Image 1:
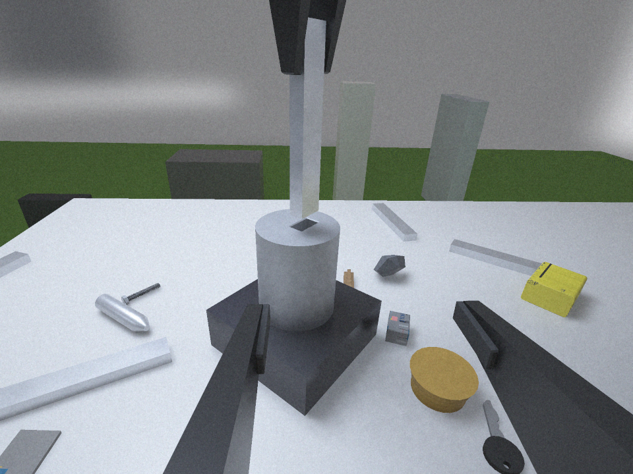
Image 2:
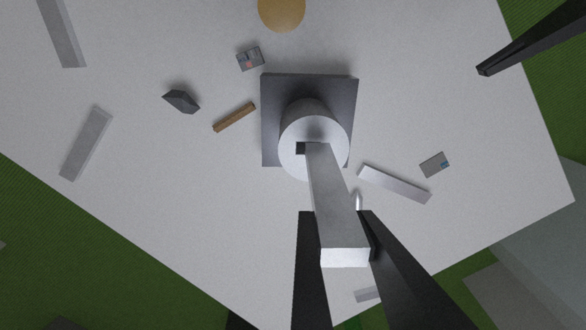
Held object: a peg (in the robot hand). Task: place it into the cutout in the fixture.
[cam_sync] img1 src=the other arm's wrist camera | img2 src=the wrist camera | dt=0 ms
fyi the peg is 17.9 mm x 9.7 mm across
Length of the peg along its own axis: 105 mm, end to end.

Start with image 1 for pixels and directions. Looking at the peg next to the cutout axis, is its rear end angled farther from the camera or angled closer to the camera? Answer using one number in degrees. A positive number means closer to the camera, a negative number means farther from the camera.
-1.2
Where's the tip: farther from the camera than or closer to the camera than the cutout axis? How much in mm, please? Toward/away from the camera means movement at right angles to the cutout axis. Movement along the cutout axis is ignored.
7.1 mm closer
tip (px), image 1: (304, 212)
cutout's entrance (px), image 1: (304, 224)
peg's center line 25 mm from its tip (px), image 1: (305, 174)
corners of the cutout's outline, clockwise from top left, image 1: (289, 226), (306, 217), (318, 221), (301, 230)
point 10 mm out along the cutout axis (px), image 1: (304, 210)
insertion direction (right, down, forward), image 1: [-0.03, 0.88, 0.48]
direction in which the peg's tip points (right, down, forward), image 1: [-0.02, 0.89, 0.46]
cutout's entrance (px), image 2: (308, 148)
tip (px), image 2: (317, 148)
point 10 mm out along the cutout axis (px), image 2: (309, 153)
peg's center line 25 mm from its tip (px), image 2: (320, 163)
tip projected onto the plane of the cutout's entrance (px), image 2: (315, 143)
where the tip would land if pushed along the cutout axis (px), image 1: (304, 228)
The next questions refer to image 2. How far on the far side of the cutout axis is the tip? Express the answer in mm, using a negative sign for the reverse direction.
-2.6
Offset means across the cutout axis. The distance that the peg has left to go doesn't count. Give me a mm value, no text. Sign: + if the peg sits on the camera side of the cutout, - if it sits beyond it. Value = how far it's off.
2.6
